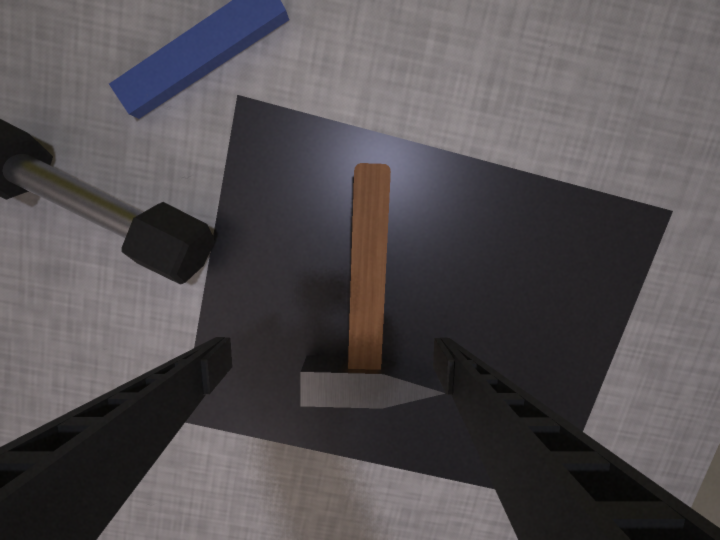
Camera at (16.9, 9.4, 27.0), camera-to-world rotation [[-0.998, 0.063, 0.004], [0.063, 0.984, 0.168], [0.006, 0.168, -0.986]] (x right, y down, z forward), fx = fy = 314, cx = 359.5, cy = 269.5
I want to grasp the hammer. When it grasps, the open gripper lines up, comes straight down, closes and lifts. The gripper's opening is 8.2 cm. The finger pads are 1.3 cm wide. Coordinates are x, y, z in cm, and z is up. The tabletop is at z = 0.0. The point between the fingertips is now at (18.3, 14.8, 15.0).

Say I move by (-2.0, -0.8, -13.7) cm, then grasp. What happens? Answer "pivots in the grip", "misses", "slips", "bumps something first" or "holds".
pivots in the grip
